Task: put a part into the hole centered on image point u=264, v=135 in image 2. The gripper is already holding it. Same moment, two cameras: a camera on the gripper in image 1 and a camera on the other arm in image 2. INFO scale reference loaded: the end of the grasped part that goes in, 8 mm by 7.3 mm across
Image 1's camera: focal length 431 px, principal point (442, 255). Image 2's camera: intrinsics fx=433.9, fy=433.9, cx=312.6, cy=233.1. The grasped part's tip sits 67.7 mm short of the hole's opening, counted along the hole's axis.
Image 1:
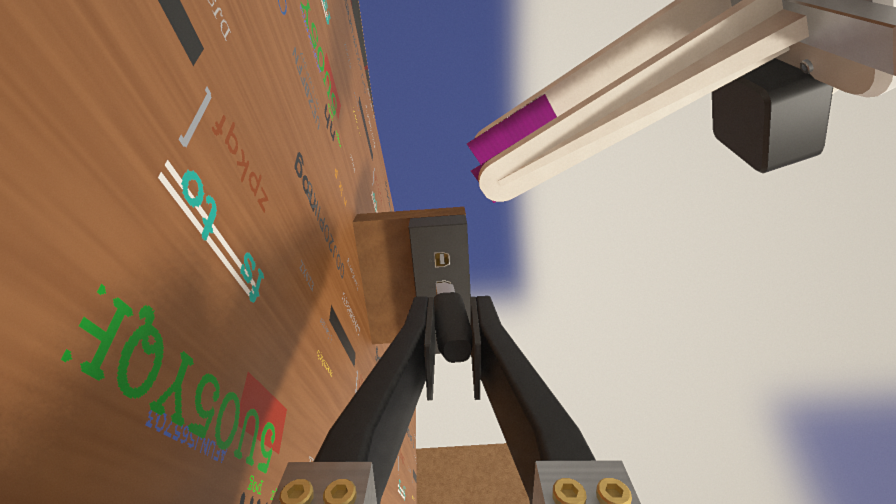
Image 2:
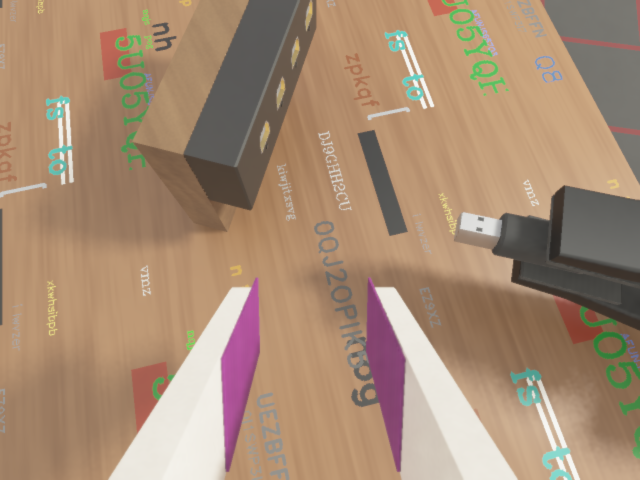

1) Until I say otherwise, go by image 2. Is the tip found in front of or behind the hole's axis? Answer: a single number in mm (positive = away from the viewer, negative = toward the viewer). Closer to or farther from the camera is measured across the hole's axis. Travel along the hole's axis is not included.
-8.2
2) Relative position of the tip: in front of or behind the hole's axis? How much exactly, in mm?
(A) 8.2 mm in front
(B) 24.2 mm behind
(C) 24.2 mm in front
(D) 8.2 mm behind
A
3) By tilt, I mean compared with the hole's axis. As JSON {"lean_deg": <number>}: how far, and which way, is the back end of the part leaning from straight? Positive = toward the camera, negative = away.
{"lean_deg": 4}
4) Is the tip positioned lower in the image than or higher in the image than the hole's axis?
Lower
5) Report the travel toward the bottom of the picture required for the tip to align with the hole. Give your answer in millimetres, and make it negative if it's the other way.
-12.8
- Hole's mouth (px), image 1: (442, 259)
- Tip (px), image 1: (444, 291)
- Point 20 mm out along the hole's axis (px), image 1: (442, 274)
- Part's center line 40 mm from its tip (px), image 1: (456, 346)
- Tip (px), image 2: (457, 225)
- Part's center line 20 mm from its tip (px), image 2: (525, 239)
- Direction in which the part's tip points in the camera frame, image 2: [-0.96, -0.22, 0.17]
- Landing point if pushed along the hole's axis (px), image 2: (249, 172)
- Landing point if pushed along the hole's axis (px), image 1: (442, 235)
